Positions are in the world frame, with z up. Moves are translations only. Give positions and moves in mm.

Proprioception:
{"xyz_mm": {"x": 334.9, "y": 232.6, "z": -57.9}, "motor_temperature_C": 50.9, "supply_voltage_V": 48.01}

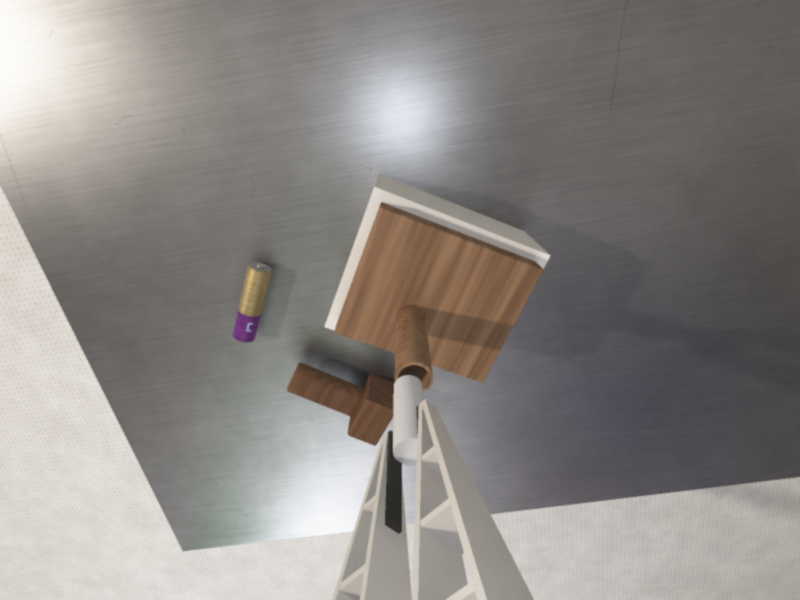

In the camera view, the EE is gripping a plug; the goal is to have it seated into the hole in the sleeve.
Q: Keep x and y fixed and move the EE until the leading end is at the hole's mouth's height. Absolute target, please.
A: {"x": 334.9, "y": 232.6, "z": -65.7}
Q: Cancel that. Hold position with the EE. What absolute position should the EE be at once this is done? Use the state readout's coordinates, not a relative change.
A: {"x": 334.9, "y": 232.6, "z": -57.9}
